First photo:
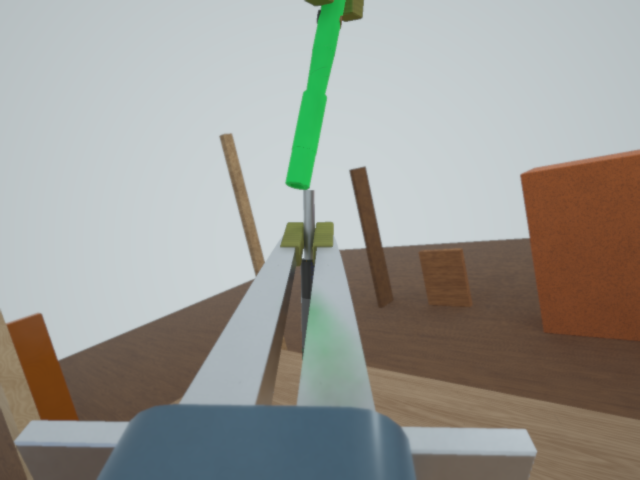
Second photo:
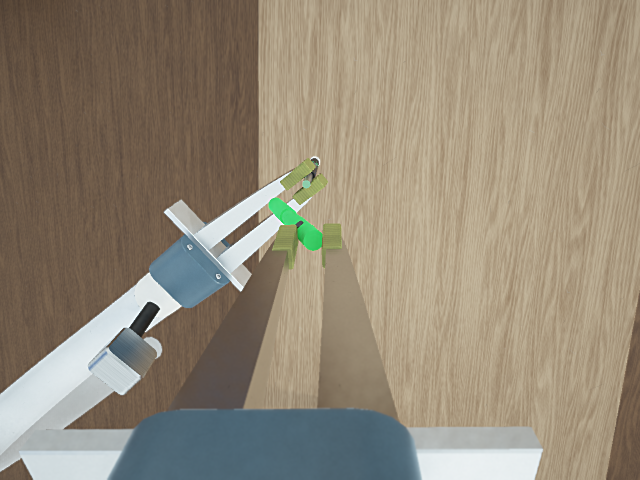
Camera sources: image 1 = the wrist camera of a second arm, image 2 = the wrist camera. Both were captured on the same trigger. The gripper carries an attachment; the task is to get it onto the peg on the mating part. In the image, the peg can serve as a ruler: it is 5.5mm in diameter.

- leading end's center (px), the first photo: (297, 186)
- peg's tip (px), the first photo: (308, 190)
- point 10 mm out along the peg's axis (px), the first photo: (308, 168)
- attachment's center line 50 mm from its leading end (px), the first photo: (319, 74)
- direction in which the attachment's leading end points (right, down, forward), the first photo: [-0.18, 0.97, -0.15]
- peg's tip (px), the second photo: (306, 184)
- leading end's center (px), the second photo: (275, 204)
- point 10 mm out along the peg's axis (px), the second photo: (305, 187)
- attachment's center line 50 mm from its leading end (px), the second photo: (292, 220)
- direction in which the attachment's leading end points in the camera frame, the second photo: [-0.30, -0.26, 0.92]
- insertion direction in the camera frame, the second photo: [0.04, -0.32, 0.95]
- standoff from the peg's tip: 0.0018 m
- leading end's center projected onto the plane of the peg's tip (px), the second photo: (275, 204)
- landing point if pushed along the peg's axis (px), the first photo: (297, 190)

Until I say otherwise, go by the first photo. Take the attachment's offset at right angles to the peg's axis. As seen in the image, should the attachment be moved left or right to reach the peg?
Right

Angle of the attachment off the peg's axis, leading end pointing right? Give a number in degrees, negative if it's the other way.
-11.6

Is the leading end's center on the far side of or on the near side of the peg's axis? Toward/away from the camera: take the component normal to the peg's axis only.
near side

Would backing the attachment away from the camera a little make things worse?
No

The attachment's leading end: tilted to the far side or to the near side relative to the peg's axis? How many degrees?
near side, 16.0°

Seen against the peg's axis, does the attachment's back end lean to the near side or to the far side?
far side
